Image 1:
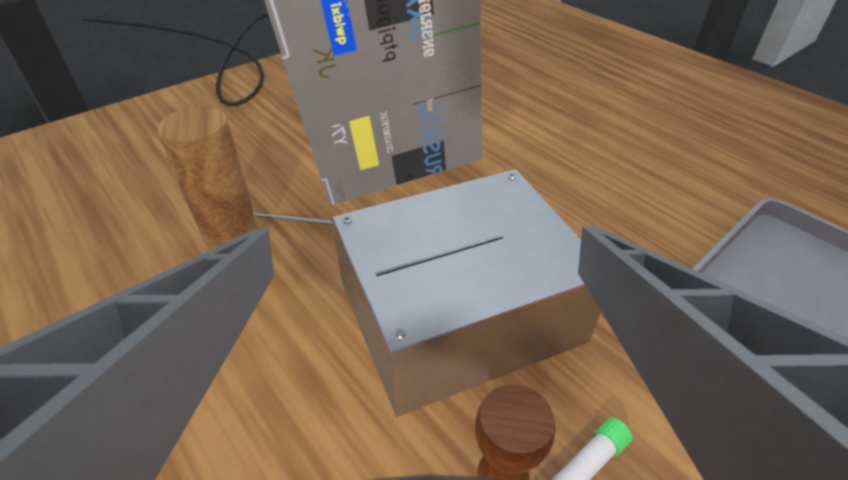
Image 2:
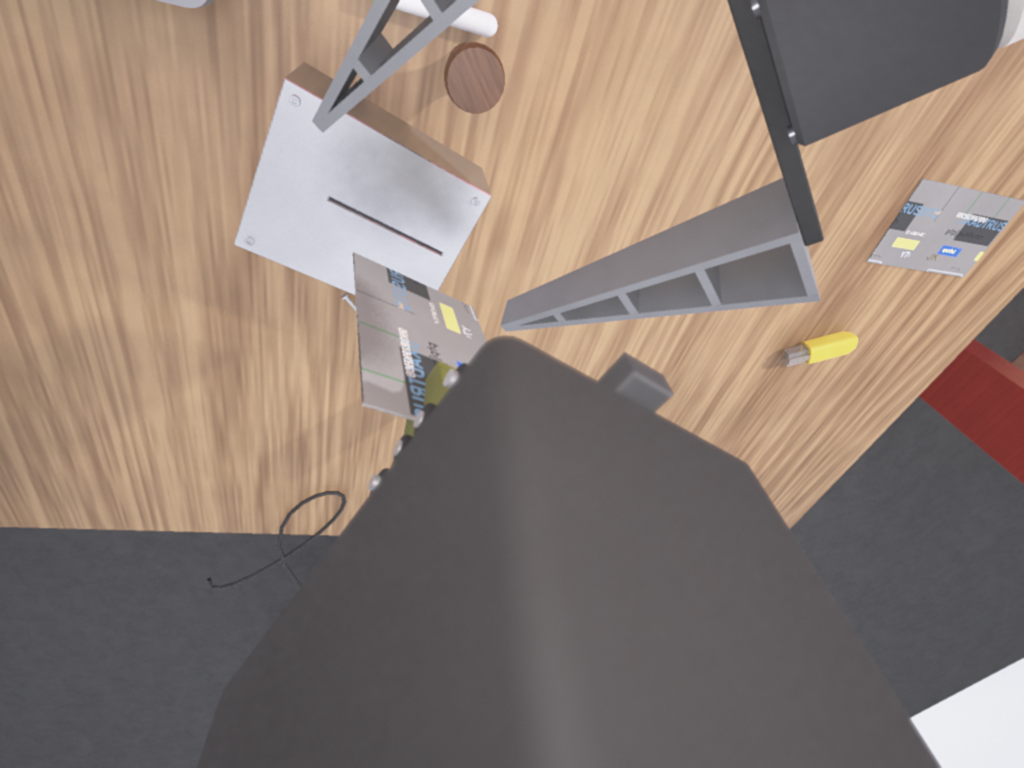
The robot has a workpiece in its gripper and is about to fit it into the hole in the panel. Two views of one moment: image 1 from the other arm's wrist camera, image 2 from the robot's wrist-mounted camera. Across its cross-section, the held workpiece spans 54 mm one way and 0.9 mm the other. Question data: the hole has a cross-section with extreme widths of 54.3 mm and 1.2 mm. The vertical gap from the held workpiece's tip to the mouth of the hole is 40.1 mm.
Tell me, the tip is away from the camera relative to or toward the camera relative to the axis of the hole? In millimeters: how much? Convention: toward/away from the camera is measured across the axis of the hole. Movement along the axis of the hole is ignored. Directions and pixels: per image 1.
Toward, 5 mm
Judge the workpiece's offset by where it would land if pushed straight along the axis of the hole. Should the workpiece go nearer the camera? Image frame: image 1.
No
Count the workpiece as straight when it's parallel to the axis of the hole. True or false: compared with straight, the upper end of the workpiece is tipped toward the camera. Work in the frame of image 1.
True
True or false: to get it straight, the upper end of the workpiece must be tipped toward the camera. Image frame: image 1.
False
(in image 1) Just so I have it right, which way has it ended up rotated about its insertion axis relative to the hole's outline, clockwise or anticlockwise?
Clockwise
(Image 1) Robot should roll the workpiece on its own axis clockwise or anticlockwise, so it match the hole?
anticlockwise
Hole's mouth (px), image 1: (442, 254)
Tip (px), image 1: (407, 181)
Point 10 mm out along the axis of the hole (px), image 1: (443, 236)
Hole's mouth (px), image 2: (388, 227)
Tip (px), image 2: (417, 282)
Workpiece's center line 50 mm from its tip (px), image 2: (435, 355)
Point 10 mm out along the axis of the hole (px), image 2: (387, 236)
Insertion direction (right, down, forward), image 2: [-0.15, -0.63, 0.76]
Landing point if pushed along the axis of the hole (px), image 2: (416, 241)
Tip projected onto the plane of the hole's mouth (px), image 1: (409, 264)
